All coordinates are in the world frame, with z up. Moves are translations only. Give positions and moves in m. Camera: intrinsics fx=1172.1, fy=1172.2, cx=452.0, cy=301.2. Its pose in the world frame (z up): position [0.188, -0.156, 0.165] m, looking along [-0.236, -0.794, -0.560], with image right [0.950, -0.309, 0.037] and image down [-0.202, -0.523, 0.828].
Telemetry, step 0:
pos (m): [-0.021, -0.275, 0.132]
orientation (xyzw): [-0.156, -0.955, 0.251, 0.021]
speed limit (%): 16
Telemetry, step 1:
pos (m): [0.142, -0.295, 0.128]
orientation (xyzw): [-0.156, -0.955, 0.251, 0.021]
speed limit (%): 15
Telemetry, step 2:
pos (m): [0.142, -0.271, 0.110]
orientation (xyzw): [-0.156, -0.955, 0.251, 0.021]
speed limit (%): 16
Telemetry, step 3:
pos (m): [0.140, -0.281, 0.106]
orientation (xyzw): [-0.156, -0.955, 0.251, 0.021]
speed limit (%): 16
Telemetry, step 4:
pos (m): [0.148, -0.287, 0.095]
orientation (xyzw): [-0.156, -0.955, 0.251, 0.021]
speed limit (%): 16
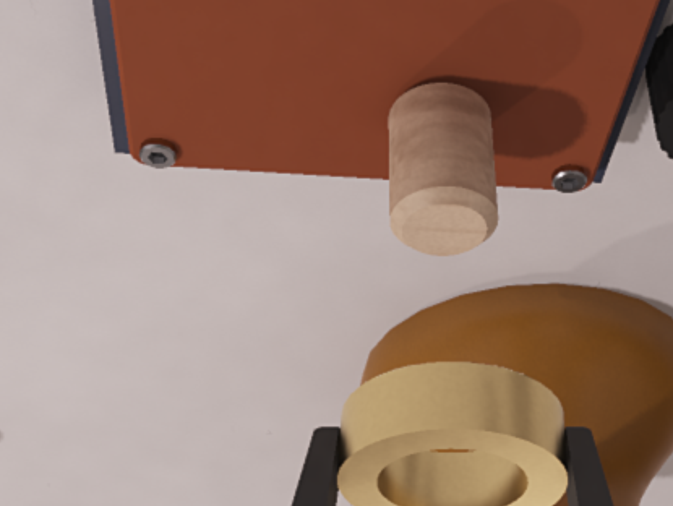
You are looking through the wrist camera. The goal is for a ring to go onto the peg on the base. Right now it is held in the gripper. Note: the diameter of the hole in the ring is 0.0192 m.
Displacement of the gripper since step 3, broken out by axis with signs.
[0.008, -0.006, -0.011]
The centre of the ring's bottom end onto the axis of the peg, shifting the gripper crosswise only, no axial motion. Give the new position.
[0.143, -0.305, 0.095]
